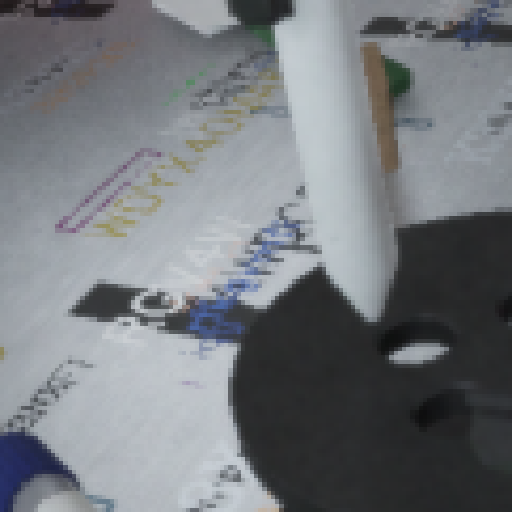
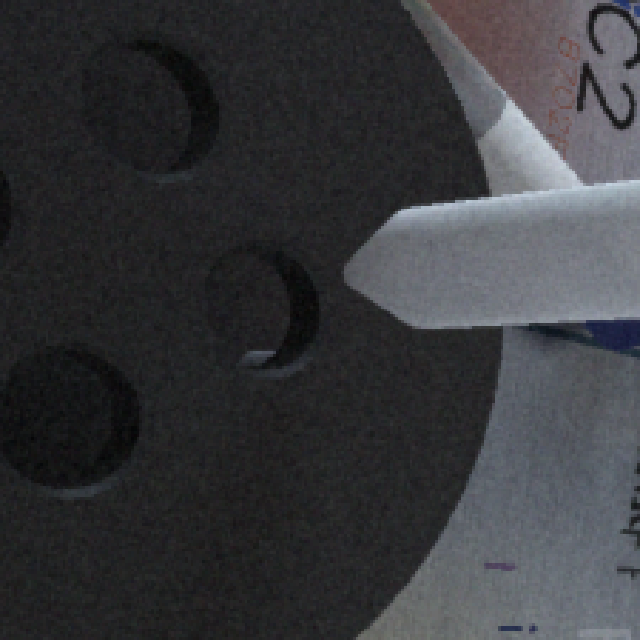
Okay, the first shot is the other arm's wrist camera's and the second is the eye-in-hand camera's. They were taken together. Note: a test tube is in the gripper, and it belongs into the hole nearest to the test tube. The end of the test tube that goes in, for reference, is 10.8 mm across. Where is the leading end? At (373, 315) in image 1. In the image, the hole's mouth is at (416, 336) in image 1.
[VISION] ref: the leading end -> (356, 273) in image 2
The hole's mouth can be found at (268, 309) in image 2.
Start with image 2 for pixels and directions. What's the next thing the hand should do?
Shift the test tube 3.0 mm toward the bottom of the picture and 5.2 mm to the near side. Then guide it straight in.
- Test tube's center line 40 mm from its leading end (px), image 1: (323, 72)
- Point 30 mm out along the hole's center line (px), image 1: (388, 162)
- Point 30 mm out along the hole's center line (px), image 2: (483, 305)
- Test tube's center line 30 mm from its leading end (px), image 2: (589, 253)
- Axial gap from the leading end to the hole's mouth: 6.1 mm
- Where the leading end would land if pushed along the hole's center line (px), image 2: (317, 275)
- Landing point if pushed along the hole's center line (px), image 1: (379, 348)
